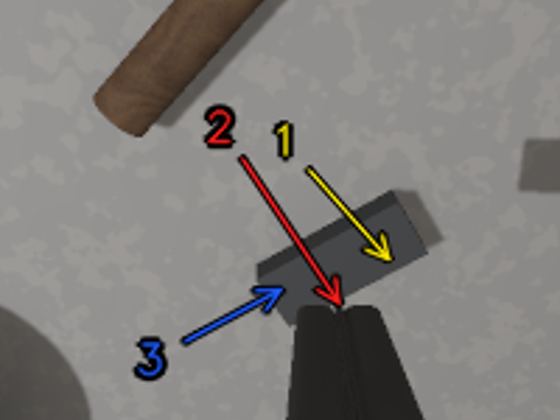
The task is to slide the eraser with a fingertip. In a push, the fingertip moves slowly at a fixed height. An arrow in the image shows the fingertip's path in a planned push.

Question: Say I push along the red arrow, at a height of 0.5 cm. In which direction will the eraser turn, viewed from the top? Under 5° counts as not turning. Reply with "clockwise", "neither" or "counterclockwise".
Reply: counterclockwise
